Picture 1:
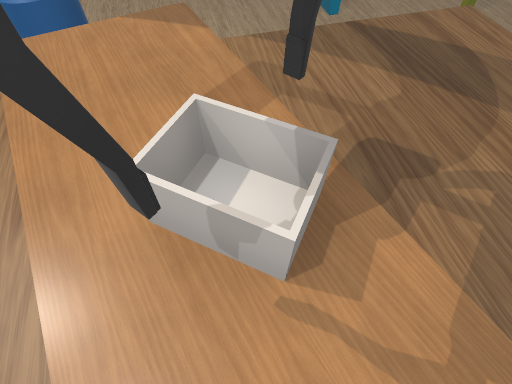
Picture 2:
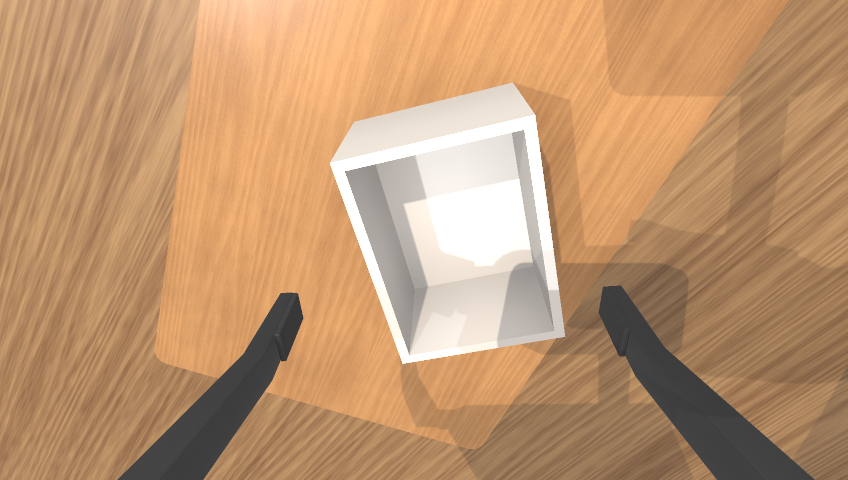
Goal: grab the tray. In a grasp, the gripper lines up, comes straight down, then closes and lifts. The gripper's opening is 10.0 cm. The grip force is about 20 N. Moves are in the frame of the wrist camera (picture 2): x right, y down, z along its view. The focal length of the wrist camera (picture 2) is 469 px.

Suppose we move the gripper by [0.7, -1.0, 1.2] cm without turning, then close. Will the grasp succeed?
No

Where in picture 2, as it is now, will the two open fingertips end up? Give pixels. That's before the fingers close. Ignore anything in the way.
[328, 272] and [606, 266]

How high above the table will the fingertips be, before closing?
5.9 cm

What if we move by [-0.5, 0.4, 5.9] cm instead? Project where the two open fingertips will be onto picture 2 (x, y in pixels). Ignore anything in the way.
[324, 297] and [541, 292]

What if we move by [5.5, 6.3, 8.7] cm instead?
[448, 401] and [642, 399]

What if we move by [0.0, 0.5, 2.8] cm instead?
[319, 309] and [573, 304]

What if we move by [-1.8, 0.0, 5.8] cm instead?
[295, 288] and [512, 283]
